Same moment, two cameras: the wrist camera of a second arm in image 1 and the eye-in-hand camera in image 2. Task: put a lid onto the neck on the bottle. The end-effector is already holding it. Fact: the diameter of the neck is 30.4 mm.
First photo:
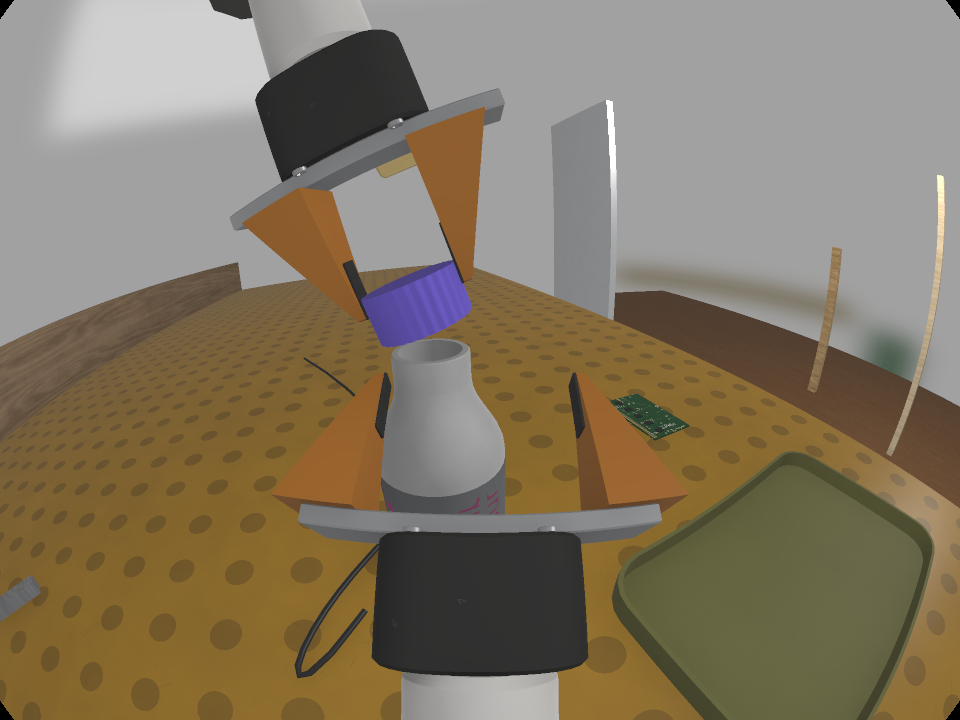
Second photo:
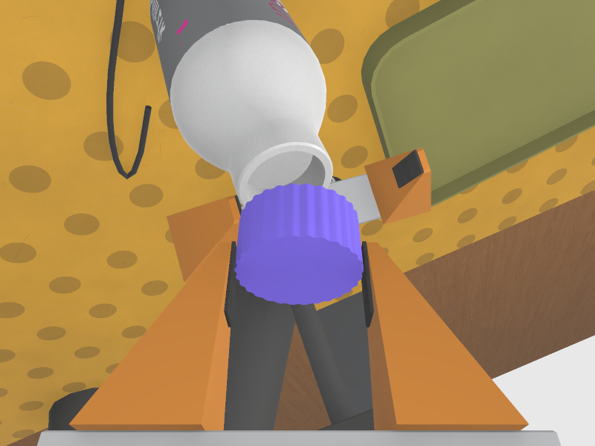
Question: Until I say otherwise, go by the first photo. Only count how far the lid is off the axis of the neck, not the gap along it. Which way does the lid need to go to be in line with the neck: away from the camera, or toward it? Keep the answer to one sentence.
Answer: It needs to go away from the camera.
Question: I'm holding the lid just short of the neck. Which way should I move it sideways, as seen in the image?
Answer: Right.
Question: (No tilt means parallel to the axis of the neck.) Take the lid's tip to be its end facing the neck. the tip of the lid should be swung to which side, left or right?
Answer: left
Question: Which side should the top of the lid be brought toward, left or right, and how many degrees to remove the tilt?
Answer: Right, 18°
